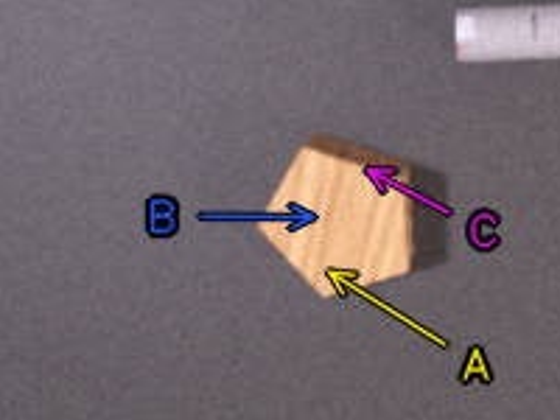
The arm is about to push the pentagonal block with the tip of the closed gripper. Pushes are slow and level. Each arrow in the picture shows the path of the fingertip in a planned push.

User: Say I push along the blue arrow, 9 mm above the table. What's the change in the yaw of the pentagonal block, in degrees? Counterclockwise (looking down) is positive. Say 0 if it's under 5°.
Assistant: 0
